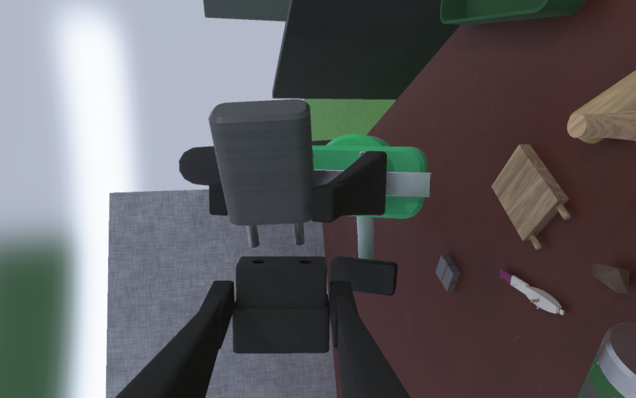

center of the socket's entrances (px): (282, 261)
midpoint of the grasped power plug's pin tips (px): (277, 244)
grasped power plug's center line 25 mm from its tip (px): (270, 194)
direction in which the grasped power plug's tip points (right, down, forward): [0.04, 0.82, 0.56]
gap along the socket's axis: 5.8 mm
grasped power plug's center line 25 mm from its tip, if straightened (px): (277, 184)
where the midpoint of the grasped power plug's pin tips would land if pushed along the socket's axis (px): (277, 257)

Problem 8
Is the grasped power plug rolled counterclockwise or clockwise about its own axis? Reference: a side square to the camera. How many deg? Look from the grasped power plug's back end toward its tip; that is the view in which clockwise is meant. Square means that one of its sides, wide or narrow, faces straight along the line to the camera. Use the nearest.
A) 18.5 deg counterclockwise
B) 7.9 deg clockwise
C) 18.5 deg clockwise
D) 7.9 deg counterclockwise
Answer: B

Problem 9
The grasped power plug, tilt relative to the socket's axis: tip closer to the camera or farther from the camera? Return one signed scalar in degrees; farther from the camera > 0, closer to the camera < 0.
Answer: 26.7

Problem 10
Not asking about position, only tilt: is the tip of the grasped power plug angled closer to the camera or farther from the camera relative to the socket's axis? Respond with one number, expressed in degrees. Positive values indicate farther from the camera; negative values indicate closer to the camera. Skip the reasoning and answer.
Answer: 26.7

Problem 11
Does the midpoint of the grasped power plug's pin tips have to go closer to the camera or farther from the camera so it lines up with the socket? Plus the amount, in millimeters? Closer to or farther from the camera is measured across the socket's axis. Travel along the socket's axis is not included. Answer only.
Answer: 6.7 mm closer

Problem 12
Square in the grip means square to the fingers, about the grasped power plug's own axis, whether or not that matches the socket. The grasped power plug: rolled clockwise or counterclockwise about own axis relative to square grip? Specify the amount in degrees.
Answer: 16.8 deg counterclockwise
